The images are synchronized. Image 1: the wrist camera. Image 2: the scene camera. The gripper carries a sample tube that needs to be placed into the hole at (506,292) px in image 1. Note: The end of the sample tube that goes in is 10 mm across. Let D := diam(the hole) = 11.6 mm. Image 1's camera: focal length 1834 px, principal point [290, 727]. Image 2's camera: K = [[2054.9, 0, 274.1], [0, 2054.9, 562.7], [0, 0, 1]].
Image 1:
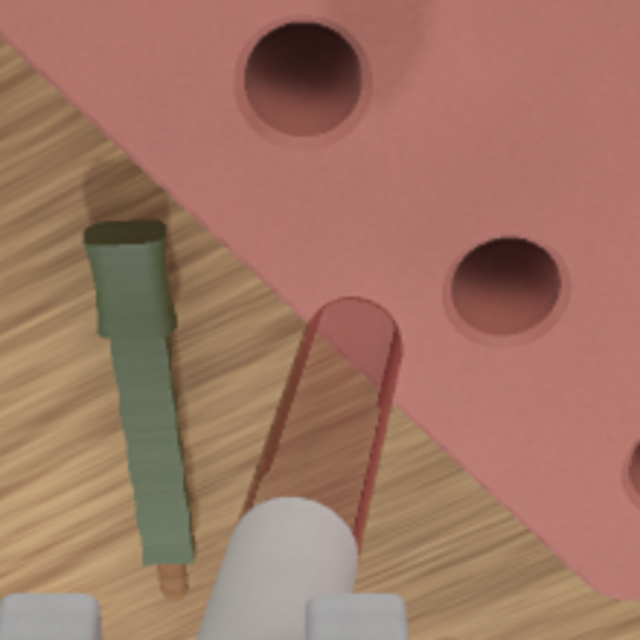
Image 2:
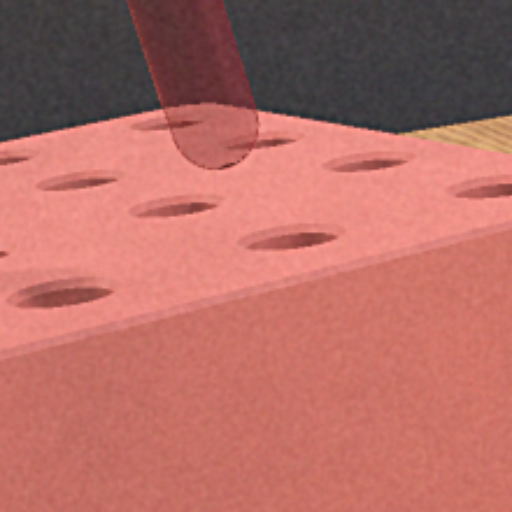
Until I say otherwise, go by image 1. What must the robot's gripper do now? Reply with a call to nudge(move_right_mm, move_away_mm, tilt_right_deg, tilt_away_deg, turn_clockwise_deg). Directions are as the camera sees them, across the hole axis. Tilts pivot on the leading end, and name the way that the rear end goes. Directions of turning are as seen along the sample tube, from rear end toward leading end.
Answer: nudge(15.5, 4.1, 5, 10, 0)
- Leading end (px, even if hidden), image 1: [356, 331]
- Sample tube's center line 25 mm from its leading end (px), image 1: [328, 432]
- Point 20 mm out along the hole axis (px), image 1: [520, 394]
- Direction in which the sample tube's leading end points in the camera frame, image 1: [0.13, -0.54, 0.83]
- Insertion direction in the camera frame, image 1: [0.02, -0.67, 0.74]
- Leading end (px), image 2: [228, 166]
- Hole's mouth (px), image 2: [291, 236]
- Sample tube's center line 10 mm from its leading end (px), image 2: [200, 82]
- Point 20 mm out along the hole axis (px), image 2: [273, 71]
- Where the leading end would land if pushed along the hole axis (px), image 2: [241, 270]
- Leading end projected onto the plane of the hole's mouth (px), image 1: [356, 271]

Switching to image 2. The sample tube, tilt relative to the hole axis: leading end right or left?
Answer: Right
